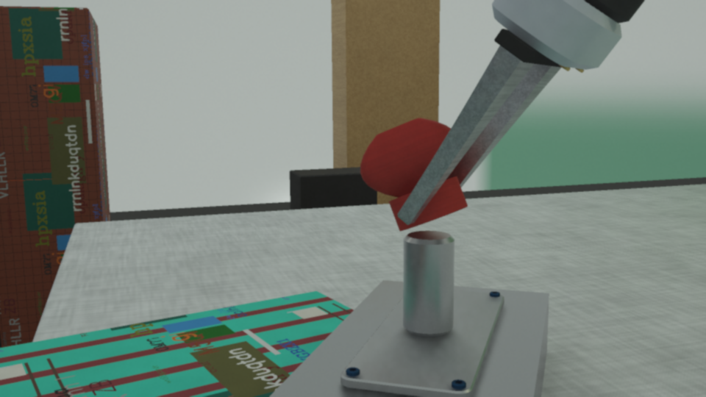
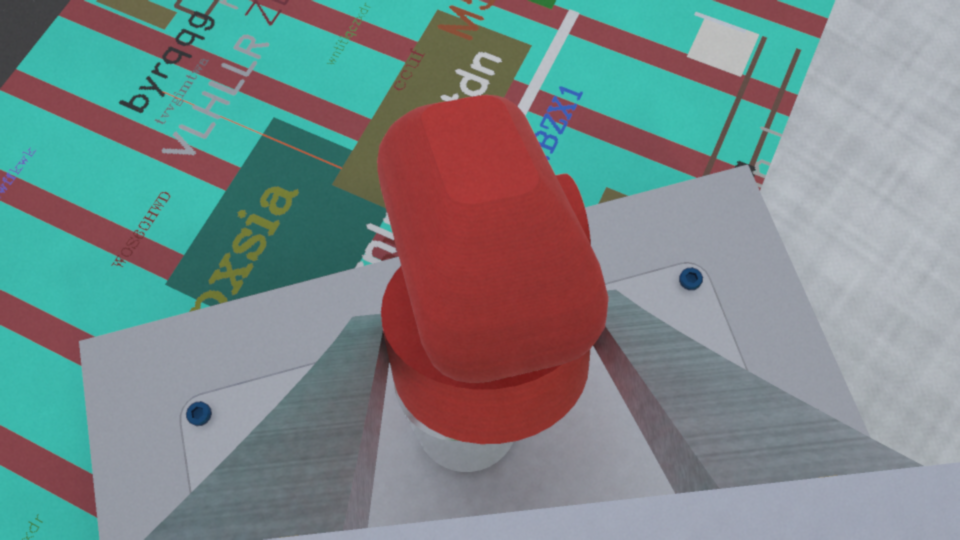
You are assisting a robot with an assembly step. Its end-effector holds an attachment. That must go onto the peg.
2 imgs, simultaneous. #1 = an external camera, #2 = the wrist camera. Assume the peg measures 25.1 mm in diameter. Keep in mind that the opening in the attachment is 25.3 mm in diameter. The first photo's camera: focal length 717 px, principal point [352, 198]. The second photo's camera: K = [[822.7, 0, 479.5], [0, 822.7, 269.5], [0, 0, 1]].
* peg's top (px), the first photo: [429, 235]
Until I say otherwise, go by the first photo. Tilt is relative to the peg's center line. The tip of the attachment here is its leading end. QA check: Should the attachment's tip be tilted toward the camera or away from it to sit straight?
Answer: The tip should be tilted 9° away from the camera.
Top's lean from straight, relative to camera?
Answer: 9° away from the camera.
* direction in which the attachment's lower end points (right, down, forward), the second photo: [0.05, 0.69, 0.72]
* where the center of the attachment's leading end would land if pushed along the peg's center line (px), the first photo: [433, 232]
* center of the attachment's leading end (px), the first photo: [433, 218]
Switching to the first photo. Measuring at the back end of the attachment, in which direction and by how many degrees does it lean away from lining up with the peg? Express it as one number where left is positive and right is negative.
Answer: +21°
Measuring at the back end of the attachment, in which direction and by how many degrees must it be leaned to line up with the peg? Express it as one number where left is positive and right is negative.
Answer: -21°
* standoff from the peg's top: 7.0 mm
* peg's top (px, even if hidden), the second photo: [457, 373]
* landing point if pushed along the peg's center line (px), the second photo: [490, 369]
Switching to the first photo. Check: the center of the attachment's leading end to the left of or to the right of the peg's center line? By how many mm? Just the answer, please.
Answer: right, 2.2 mm
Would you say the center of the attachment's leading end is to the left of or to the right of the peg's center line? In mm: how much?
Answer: right, 2.2 mm
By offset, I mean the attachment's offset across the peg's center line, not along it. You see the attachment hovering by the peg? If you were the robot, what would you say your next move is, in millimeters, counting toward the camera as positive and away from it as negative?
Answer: +5.9 mm
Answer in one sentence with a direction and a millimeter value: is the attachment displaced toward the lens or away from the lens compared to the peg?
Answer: It is displaced 5.9 mm away from the lens.
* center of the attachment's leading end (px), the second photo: [490, 360]
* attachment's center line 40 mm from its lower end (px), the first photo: [405, 143]
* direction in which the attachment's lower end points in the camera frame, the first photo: [0.35, 0.94, -0.04]
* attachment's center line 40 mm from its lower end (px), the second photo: [480, 194]
